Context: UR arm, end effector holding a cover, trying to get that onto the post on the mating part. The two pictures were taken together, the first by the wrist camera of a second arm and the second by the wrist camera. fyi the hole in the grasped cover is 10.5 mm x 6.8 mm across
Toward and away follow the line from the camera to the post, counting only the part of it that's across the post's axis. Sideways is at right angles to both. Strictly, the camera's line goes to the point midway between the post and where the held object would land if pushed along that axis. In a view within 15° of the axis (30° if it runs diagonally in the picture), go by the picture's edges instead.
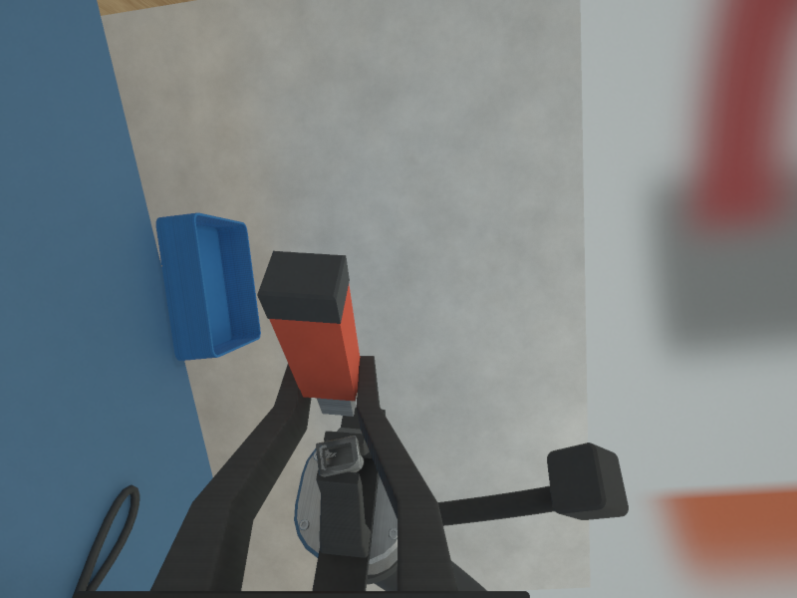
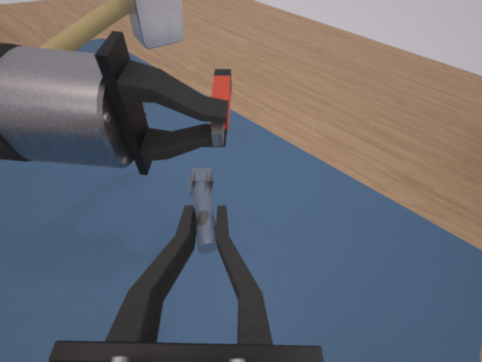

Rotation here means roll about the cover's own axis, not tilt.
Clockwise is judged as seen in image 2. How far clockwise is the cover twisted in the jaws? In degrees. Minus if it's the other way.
17
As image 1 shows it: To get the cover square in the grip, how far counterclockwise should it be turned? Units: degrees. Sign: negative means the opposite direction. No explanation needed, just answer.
-17
